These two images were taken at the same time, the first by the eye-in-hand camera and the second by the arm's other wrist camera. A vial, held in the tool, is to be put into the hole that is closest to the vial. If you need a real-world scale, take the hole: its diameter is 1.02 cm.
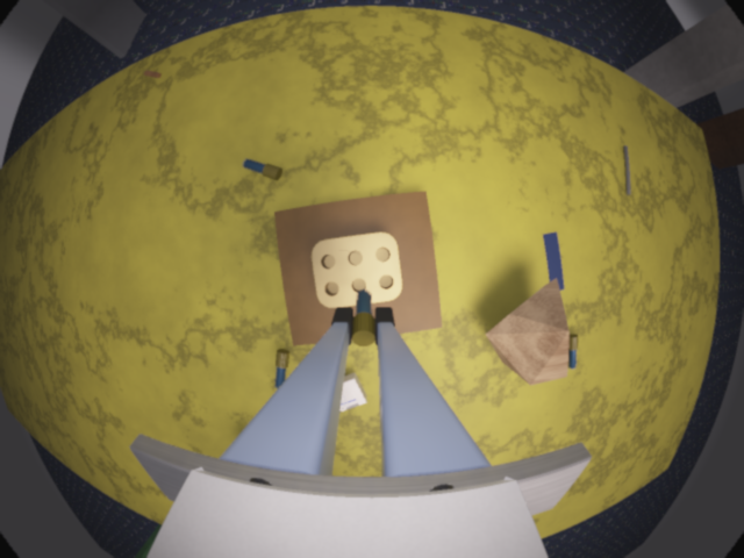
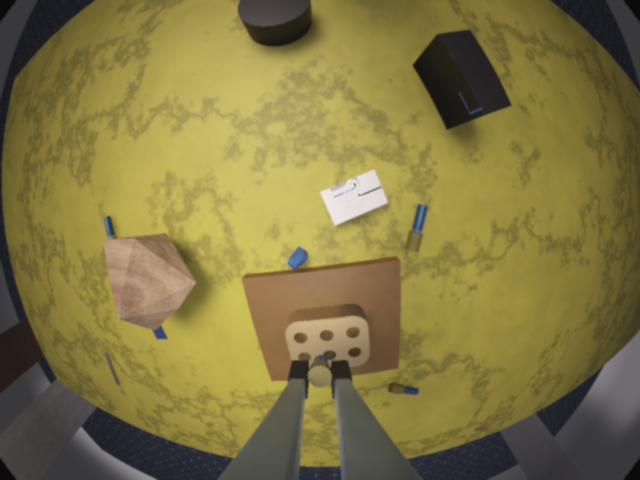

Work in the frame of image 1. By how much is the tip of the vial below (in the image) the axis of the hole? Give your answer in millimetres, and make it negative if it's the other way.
2.3

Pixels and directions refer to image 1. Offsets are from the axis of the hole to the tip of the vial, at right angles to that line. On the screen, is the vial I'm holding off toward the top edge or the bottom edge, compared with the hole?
bottom

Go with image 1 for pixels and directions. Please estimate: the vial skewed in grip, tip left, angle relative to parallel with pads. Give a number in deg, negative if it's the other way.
1

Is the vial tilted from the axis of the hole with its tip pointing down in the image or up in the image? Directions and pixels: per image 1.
Up

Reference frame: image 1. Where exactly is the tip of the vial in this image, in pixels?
[364, 294]

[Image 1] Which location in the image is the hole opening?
[359, 285]

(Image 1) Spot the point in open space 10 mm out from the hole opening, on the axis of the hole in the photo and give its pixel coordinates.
[358, 286]

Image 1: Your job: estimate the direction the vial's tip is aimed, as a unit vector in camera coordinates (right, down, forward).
[-0.02, -0.56, 0.83]

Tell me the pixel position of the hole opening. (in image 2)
[326, 335]

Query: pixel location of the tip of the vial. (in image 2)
[320, 361]

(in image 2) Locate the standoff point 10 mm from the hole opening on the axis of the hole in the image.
[327, 343]

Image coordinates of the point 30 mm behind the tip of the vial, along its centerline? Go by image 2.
[319, 373]

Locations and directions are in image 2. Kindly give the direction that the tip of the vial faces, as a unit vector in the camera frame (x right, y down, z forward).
[0.02, 0.29, 0.96]

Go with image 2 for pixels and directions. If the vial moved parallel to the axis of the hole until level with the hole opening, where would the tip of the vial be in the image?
[321, 333]

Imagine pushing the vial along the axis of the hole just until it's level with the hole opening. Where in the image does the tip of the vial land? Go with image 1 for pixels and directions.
[364, 288]
